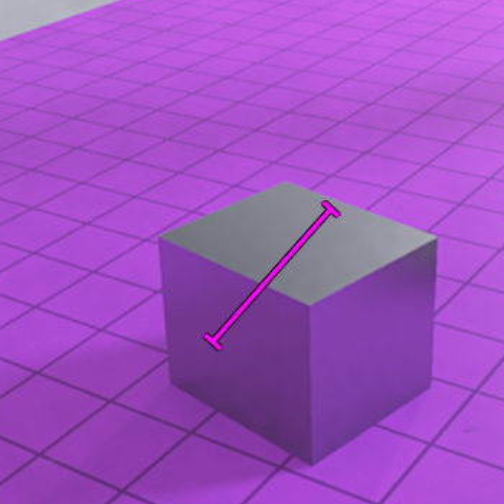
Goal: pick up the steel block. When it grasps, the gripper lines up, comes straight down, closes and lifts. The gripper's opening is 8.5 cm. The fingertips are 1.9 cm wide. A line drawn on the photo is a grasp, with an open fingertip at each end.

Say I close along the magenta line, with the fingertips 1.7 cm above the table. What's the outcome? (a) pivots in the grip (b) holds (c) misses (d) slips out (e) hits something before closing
e
